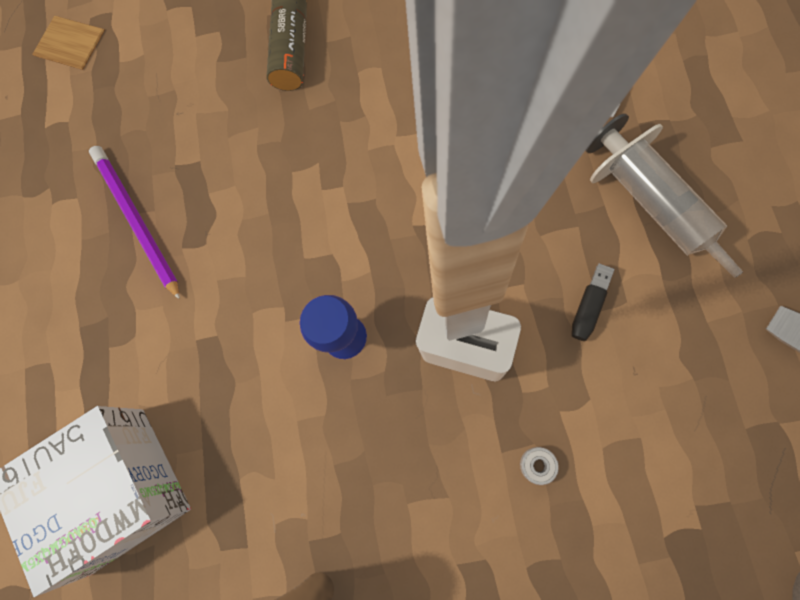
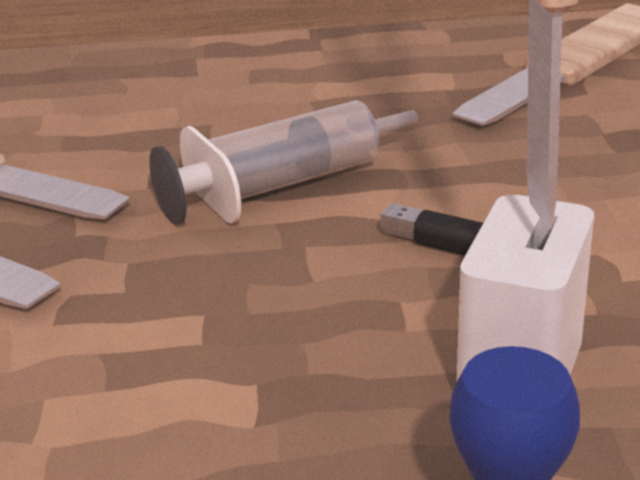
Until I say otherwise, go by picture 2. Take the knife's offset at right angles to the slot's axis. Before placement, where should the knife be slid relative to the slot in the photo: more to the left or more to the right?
It should be slid more to the right.
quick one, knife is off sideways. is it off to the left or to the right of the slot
to the left
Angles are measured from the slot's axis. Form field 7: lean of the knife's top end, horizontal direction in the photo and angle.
Left, 2°
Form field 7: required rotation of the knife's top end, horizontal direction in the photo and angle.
Right, 2°
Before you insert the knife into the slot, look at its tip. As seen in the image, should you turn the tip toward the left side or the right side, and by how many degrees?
The left side, 2 degrees
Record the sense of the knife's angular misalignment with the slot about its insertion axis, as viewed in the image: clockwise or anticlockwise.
anticlockwise
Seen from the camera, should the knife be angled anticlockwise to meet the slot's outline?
No
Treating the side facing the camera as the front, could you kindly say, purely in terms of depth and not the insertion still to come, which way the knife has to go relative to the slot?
Toward the back
